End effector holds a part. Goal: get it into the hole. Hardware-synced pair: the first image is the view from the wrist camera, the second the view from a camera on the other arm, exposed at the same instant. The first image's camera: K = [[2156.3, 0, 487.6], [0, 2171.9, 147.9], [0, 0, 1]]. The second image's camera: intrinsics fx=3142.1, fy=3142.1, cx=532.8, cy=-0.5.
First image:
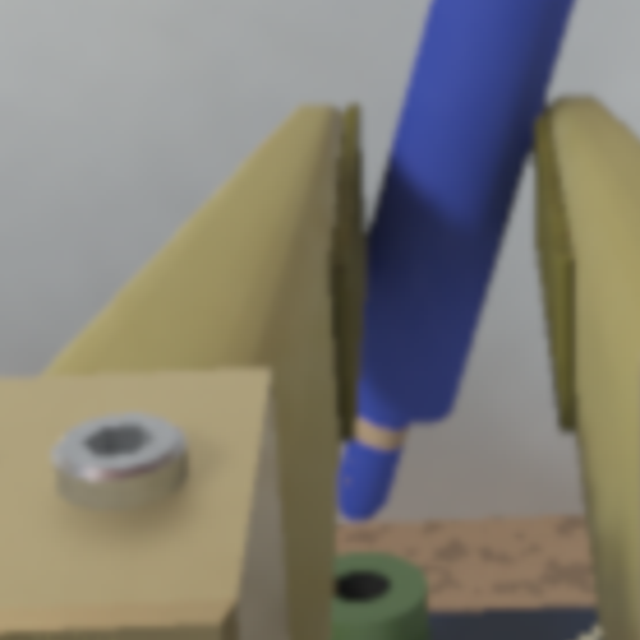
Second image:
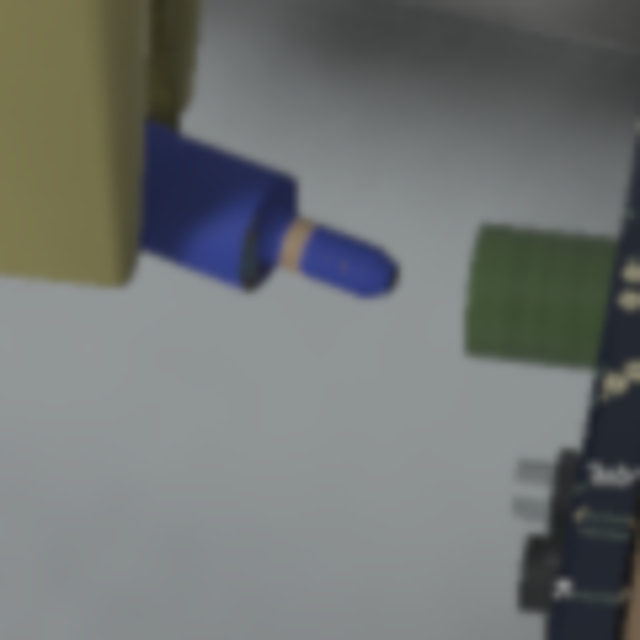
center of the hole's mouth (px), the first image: (360, 586)
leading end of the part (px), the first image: (355, 513)
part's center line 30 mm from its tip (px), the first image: (463, 137)
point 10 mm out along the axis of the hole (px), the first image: (353, 464)
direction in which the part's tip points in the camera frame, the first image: [-0.26, 0.90, 0.34]
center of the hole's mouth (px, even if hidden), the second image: (475, 290)
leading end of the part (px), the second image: (393, 280)
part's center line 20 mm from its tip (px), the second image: (155, 190)
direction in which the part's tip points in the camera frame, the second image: [0.90, 0.31, -0.30]
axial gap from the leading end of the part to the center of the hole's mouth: 0.61 cm
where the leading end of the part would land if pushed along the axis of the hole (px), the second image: (475, 289)
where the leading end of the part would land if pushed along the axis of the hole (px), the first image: (359, 586)
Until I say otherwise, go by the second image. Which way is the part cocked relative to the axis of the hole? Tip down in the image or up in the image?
down
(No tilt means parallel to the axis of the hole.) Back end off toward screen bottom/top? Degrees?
Toward screen top, 14°
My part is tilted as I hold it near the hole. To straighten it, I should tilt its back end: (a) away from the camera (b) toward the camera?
b
